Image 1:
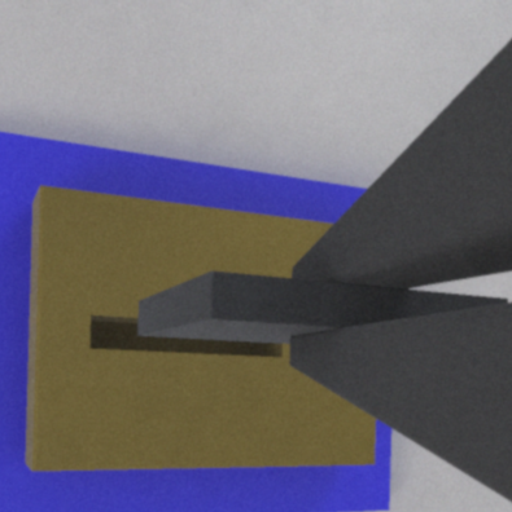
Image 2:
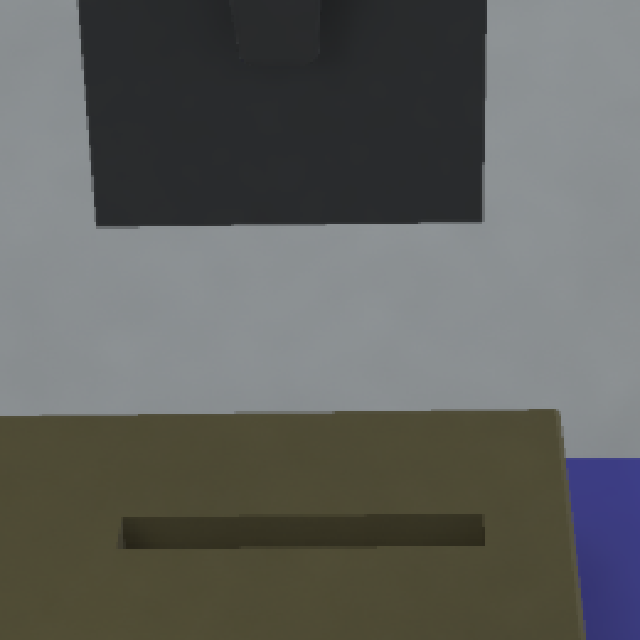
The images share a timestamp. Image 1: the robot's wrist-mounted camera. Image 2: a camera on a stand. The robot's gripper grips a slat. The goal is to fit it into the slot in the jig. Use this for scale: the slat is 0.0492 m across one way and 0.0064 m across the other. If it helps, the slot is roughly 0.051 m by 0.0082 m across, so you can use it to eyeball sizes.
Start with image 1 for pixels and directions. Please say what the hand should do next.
It's lined up and straight, so push it straight in.
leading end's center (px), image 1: (261, 326)
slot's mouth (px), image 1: (191, 337)
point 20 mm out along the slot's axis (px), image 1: (216, 333)
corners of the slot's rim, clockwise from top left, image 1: (90, 314), (283, 327), (282, 357), (89, 348)
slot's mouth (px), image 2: (300, 531)
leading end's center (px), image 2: (289, 214)
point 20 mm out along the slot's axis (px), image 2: (296, 406)
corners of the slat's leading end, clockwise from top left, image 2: (100, 206), (481, 201), (483, 223), (95, 228)
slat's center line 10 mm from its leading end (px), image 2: (287, 141)
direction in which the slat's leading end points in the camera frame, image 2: [0.04, 0.82, 0.57]
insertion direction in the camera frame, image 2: [0.04, 0.82, 0.57]
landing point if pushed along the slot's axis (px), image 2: (300, 531)
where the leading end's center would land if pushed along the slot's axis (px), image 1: (191, 337)
